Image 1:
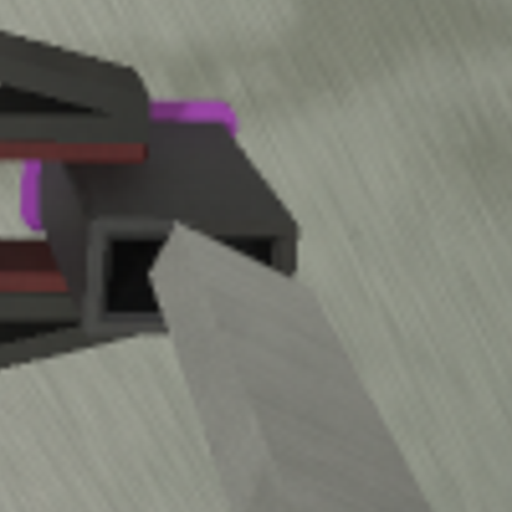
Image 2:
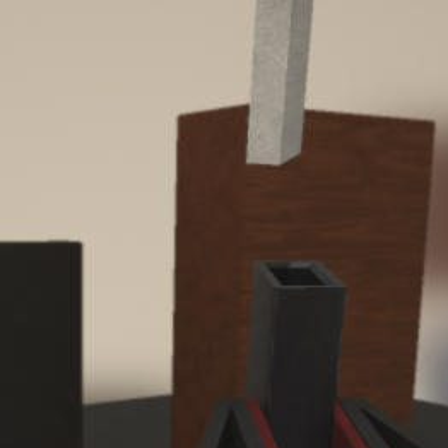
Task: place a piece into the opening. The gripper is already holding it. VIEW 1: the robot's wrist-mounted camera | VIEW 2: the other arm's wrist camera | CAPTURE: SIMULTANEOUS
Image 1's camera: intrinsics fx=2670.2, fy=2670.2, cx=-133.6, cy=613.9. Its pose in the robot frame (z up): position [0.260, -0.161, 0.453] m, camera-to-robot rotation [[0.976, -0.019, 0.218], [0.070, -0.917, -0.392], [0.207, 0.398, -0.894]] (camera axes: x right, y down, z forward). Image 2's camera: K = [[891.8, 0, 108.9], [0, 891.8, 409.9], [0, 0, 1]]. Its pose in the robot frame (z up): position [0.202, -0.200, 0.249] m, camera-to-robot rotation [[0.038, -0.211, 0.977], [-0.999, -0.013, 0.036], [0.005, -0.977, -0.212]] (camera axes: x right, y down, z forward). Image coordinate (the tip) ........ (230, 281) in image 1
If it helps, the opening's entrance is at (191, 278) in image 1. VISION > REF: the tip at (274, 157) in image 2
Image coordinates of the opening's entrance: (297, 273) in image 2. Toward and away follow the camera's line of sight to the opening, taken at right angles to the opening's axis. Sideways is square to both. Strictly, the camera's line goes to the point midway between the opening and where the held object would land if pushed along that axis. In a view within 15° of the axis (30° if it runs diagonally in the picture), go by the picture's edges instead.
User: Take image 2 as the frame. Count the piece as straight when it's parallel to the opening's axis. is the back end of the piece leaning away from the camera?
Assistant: no
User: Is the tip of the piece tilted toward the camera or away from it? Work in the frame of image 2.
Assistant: away
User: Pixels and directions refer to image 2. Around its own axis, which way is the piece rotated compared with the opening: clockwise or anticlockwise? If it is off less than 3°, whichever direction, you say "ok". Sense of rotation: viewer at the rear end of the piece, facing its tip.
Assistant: Clockwise
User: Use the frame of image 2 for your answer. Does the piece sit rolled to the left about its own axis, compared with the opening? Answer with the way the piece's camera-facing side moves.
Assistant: Yes
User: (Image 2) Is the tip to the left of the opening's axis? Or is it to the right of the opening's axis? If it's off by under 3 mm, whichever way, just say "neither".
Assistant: Left
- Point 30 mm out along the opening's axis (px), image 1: (253, 389)
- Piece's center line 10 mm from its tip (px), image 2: (279, 83)
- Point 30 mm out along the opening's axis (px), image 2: (314, 58)
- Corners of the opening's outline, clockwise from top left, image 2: (268, 263), (308, 263), (330, 284), (285, 284)
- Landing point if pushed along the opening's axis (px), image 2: (266, 273)
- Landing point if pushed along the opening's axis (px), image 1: (197, 226)
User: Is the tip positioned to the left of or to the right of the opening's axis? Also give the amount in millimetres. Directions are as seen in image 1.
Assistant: 2.7 mm right
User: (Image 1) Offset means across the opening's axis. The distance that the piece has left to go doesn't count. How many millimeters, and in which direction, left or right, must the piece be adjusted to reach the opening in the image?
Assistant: 2.7 mm, left
